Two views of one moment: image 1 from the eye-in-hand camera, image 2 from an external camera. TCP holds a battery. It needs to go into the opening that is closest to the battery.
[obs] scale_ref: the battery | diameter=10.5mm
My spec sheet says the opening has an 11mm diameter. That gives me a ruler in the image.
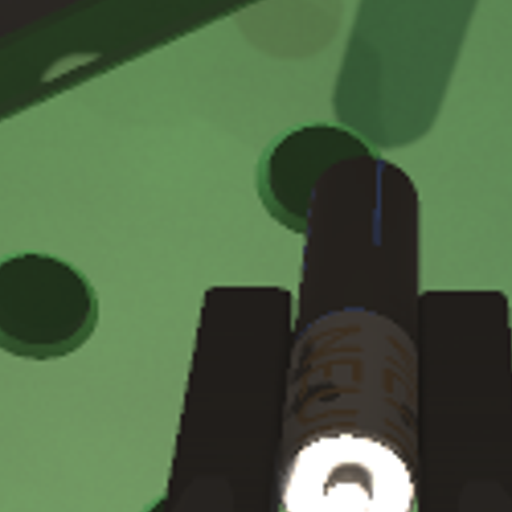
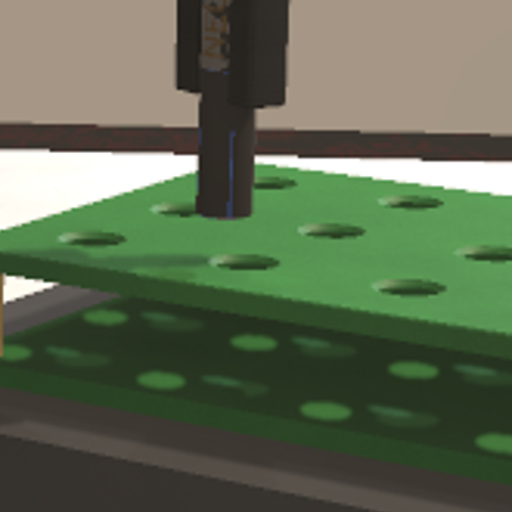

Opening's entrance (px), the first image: [321, 179]
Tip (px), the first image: [364, 203]
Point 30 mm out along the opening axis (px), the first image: [306, 344]
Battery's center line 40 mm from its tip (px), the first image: [349, 456]
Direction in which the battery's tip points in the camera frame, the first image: [0.02, -0.43, 0.90]
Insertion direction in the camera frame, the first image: [0.01, -0.43, 0.90]
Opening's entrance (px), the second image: [244, 262]
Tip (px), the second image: [224, 214]
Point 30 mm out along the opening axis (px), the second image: [250, 101]
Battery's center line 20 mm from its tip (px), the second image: [227, 107]
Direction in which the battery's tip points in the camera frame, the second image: [0.00, 0.96, 0.29]
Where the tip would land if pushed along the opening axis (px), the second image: [222, 258]
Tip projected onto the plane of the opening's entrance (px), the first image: [366, 163]
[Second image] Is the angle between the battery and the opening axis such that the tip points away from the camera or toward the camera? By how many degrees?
0 deg
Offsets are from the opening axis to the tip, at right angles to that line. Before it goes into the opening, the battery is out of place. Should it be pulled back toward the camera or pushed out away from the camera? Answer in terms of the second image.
Pulled back
